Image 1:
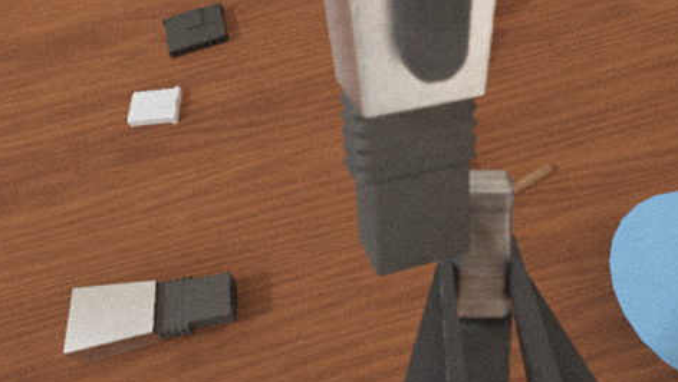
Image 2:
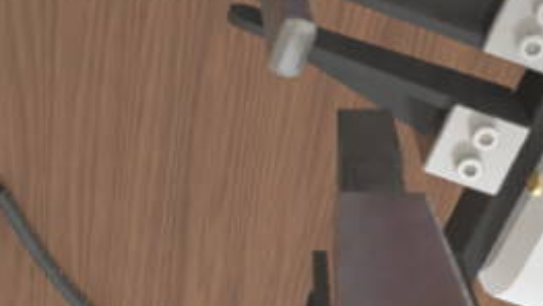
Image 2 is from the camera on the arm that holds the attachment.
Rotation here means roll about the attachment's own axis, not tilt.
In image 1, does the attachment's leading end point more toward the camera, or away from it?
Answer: Away
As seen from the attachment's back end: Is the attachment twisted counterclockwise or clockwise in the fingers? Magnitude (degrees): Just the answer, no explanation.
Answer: 0°
